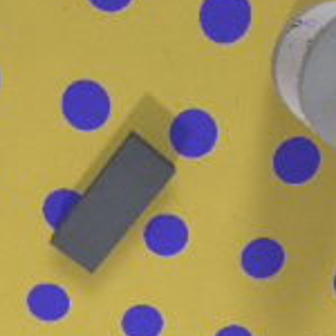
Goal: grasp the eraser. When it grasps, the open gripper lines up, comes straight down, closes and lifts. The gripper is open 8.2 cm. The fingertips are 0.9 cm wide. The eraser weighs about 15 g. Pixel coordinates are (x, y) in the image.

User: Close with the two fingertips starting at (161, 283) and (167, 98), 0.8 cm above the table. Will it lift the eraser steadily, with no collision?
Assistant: No
